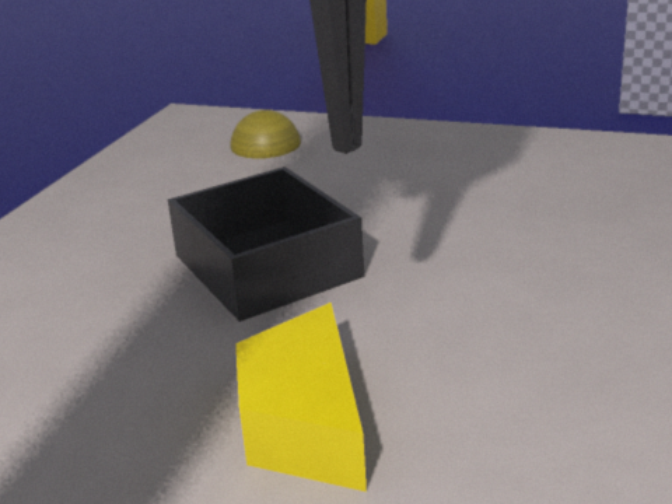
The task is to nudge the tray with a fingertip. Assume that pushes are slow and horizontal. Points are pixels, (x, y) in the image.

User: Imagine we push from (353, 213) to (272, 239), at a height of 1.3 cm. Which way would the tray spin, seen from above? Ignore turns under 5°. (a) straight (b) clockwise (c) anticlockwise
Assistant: c
